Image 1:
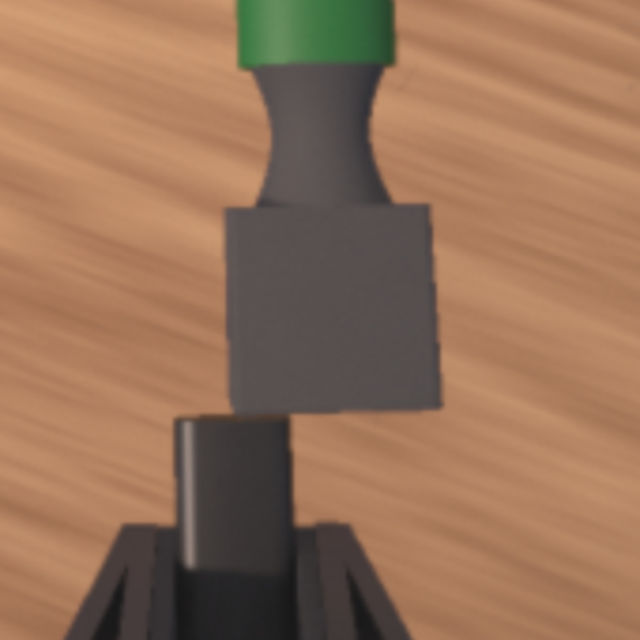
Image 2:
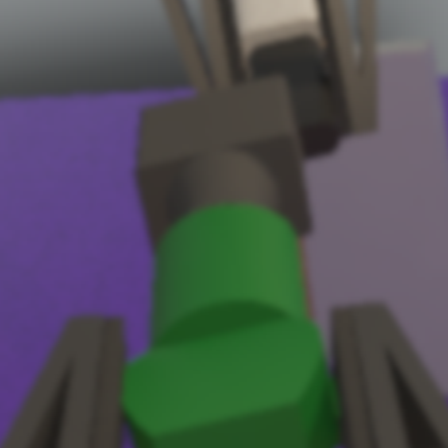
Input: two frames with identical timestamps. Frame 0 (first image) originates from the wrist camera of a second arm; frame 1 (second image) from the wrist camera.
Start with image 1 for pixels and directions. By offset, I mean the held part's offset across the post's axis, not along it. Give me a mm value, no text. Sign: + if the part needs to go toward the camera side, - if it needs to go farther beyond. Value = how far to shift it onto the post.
-3.6
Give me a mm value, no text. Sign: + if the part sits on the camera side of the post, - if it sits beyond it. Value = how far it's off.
3.6
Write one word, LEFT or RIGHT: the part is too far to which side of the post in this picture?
RIGHT
